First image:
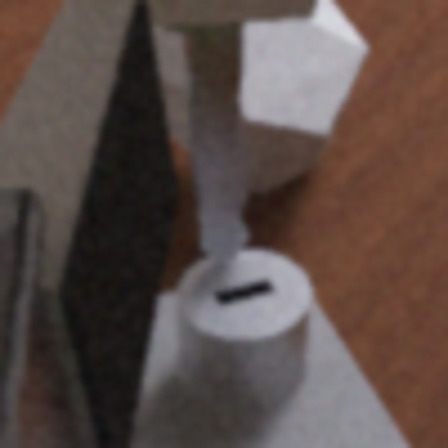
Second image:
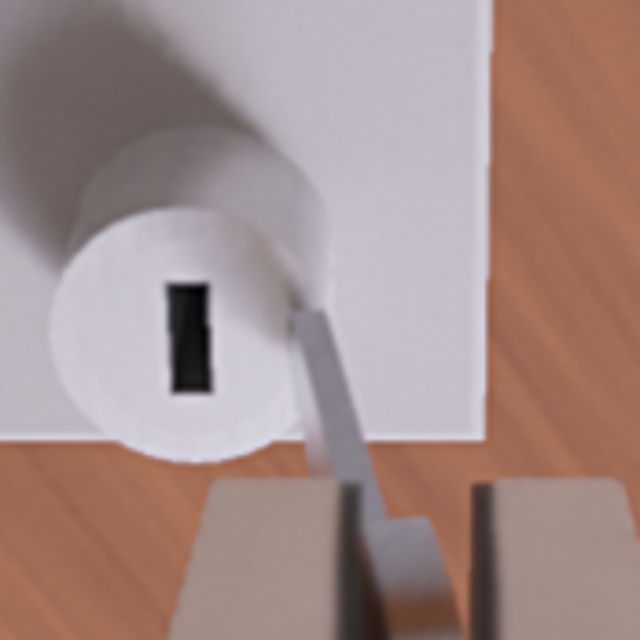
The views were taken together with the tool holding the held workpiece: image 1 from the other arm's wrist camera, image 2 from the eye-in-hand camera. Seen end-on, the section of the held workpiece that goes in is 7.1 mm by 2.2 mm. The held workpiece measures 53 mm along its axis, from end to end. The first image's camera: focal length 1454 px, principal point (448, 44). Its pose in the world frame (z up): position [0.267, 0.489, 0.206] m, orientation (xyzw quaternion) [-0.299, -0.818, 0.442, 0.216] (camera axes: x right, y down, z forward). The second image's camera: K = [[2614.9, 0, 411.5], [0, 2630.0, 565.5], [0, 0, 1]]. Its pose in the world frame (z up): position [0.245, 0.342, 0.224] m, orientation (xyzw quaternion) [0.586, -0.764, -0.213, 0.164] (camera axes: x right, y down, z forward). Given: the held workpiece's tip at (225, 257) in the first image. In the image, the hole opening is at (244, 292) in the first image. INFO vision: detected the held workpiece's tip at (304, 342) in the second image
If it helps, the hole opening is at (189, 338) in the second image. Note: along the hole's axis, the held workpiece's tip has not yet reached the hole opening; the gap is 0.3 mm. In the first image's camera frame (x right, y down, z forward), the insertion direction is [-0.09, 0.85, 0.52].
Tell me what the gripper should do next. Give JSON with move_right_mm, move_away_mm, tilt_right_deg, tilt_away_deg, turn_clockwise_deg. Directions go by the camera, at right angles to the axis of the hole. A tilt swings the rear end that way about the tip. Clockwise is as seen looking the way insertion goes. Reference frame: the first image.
{"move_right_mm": 2.5, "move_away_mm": -6.6, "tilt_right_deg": 3, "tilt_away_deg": -8, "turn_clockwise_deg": 1}
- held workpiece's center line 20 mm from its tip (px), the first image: (218, 121)
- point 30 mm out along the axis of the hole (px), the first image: (248, 97)
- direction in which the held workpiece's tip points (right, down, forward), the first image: [-0.02, 0.92, 0.40]
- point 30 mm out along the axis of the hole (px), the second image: (147, 600)
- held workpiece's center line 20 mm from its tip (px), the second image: (348, 504)
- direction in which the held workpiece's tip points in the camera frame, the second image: [-0.15, -0.51, 0.85]
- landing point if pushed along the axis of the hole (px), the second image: (305, 340)
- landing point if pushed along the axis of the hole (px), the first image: (225, 259)
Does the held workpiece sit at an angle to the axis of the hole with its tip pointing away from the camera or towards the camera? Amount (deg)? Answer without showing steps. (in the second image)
1 degree away
